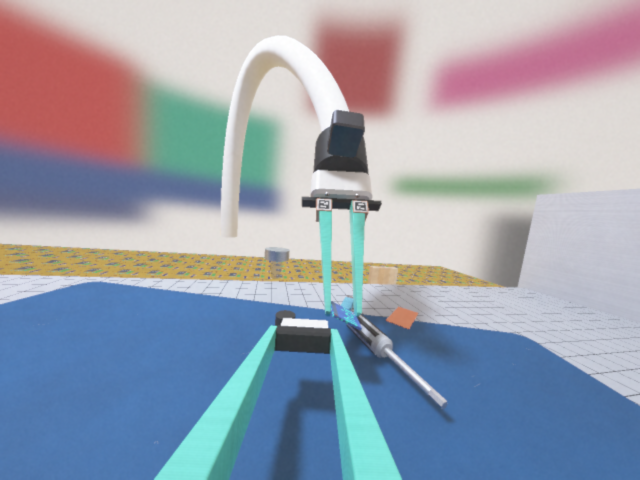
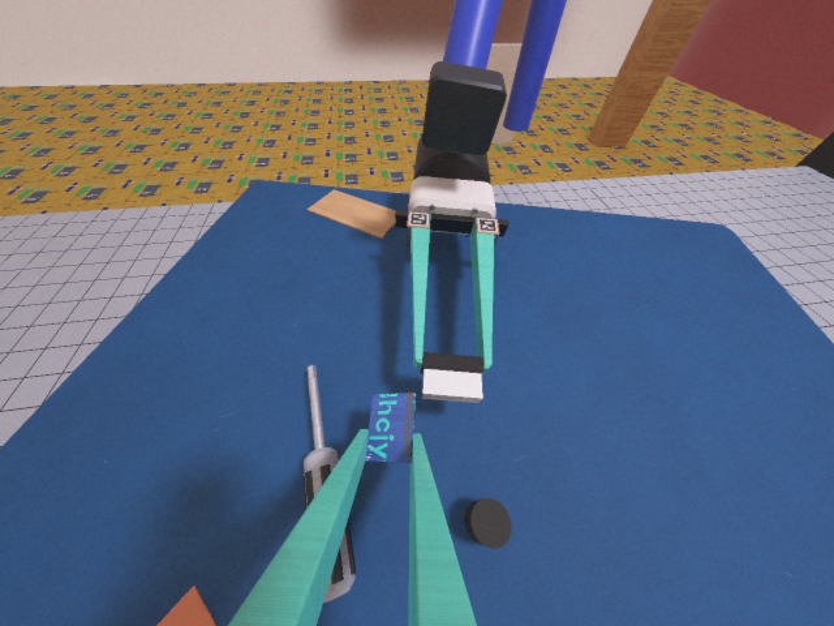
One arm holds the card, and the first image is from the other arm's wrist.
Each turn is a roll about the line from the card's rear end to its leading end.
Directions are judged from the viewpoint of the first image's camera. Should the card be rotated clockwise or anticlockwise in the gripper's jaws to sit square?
anticlockwise

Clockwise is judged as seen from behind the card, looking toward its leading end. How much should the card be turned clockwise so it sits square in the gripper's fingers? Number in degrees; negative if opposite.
24

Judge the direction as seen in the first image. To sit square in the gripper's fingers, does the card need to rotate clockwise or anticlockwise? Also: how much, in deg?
24° anticlockwise
